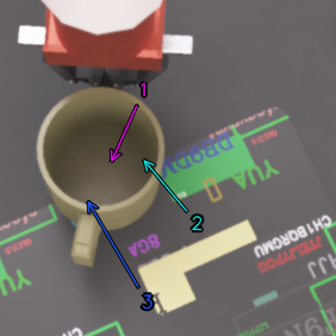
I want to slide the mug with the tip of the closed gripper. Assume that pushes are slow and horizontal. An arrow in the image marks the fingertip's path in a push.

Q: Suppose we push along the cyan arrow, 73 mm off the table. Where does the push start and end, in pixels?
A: From [186, 211] to [144, 160]

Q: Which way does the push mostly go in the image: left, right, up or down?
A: up

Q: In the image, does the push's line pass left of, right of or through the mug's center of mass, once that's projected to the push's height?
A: Right of it

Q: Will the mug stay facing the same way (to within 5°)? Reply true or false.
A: false
